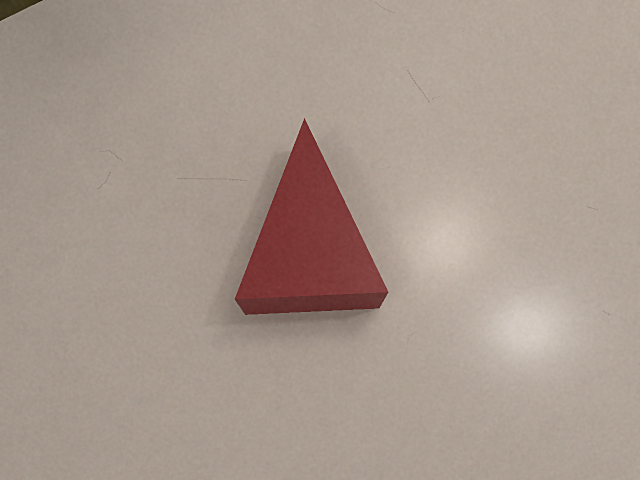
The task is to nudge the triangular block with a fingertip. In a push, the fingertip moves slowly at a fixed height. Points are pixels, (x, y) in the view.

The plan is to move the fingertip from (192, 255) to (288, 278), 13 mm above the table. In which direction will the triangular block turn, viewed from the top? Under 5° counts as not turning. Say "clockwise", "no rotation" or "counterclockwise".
counterclockwise
